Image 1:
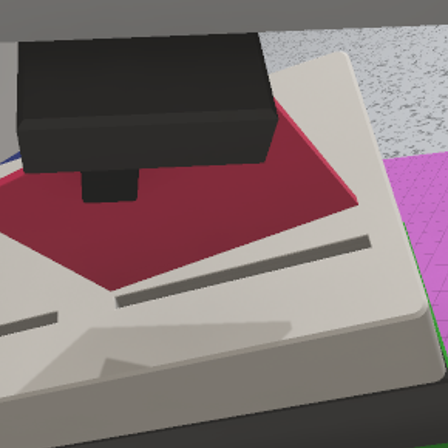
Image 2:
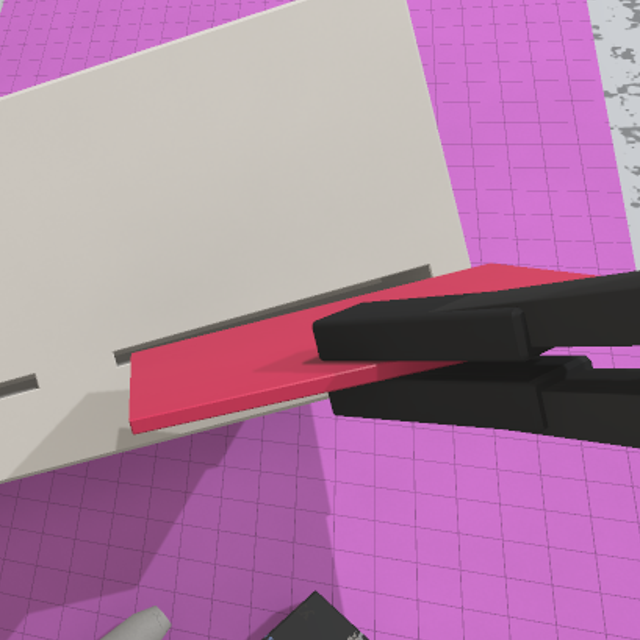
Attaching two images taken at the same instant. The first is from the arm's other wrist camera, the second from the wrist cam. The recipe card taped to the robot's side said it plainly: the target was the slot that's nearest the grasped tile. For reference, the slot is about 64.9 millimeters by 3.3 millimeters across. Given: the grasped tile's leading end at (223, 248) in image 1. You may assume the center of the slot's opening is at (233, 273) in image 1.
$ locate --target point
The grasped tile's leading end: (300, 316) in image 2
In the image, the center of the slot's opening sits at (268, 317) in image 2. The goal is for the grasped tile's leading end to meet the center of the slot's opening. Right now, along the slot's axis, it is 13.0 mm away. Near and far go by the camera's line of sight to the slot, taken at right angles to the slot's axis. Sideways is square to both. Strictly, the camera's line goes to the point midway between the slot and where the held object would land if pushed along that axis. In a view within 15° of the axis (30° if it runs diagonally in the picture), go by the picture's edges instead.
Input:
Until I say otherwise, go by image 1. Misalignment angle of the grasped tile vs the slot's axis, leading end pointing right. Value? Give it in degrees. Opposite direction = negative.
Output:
10
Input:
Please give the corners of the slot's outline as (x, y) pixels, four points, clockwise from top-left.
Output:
(114, 297), (367, 234), (370, 247), (115, 308)
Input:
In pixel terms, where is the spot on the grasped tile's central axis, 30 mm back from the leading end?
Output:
(153, 196)
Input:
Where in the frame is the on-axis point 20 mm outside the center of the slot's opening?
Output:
(206, 236)
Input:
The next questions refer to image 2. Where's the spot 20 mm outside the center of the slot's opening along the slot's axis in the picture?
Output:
(305, 320)
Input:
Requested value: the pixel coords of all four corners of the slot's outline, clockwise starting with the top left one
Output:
(113, 352), (429, 264), (432, 280), (117, 366)
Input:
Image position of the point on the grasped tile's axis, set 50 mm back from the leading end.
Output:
(383, 364)
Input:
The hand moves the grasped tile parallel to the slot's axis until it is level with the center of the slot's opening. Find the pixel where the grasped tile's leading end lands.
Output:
(276, 314)
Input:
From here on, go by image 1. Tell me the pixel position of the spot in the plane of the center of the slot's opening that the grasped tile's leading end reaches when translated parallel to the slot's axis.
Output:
(240, 272)
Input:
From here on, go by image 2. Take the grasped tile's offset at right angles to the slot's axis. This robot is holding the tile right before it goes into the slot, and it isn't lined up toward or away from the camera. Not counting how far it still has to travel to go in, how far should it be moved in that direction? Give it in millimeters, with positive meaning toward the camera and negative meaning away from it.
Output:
+1.5 mm
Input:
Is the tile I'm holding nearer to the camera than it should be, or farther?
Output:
It's farther than it should be.
